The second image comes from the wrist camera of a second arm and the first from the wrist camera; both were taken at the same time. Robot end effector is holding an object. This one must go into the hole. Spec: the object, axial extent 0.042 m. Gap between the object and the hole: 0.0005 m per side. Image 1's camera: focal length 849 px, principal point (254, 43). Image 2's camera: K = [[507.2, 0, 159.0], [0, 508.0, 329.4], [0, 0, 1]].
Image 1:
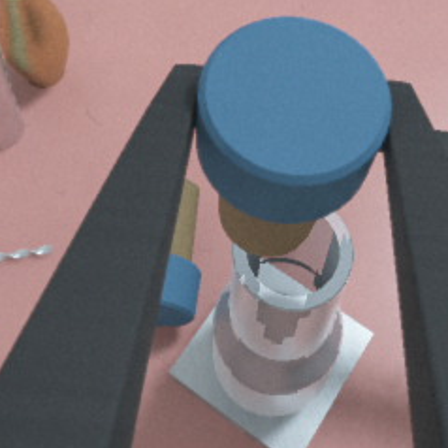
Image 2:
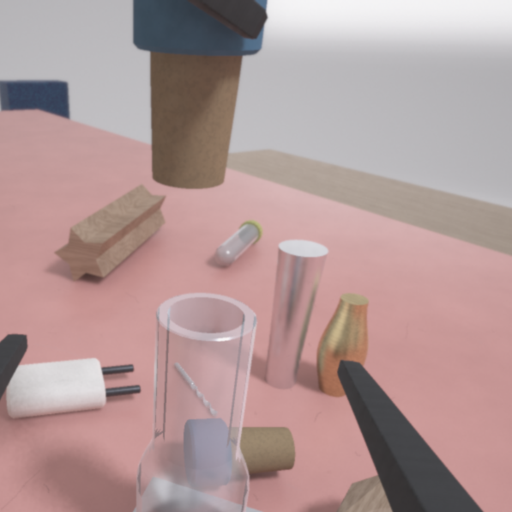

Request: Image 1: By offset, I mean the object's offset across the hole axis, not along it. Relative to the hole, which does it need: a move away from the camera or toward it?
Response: away

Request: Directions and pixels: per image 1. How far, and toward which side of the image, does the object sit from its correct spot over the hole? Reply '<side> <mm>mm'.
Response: left 6.2mm

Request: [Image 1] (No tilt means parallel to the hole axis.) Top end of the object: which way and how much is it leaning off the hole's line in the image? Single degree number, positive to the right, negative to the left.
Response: 3°

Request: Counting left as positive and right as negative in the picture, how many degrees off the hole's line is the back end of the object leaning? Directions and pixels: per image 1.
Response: -3°

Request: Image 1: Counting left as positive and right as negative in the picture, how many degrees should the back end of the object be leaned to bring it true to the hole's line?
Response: 3°
